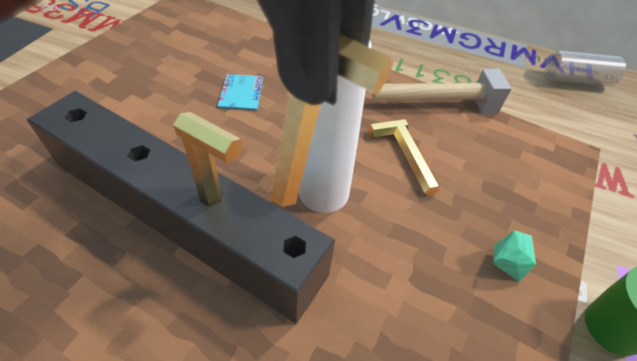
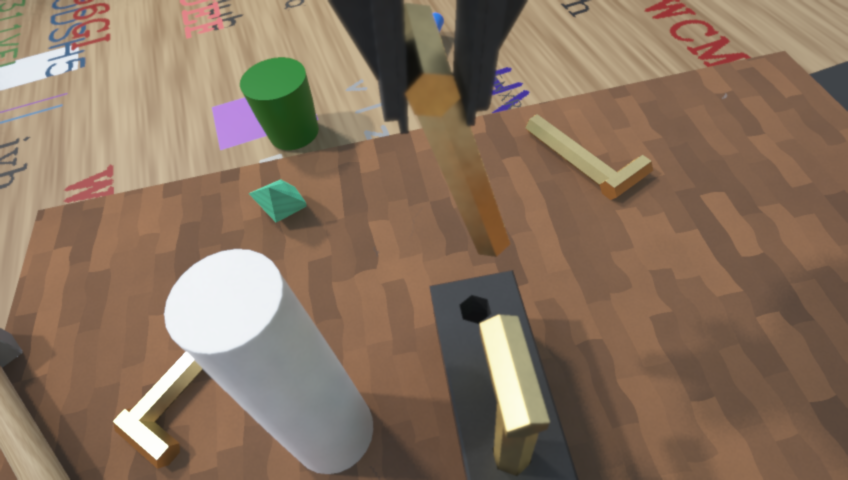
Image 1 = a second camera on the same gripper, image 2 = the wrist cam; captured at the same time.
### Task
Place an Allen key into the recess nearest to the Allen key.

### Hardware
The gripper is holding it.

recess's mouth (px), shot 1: (294, 246)
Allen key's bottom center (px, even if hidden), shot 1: (283, 197)
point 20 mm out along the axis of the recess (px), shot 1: (295, 217)
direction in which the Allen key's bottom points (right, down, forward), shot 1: [-0.22, 0.73, 0.65]
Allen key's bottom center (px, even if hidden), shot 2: (492, 243)
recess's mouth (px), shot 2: (475, 309)
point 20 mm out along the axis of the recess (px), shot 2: (474, 273)
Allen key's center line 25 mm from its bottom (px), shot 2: (466, 174)
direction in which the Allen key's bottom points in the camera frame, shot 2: [0.30, 0.55, 0.78]
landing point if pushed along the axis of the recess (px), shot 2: (490, 311)
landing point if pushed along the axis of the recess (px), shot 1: (284, 252)

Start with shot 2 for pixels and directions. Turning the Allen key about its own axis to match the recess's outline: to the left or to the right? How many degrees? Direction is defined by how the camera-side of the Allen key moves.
0.0°

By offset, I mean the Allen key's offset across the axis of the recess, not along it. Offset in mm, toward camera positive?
0.7 mm

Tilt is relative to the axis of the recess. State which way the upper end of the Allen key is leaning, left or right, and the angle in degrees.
Left, 13.2 degrees

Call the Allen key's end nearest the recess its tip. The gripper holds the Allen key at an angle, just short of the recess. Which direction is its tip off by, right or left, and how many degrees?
Right, 13.2 degrees

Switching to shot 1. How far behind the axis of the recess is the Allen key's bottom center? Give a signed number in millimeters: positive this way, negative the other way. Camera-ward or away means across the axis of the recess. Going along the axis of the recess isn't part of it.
-2.5

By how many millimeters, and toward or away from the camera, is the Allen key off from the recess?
2.5 mm toward the camera.
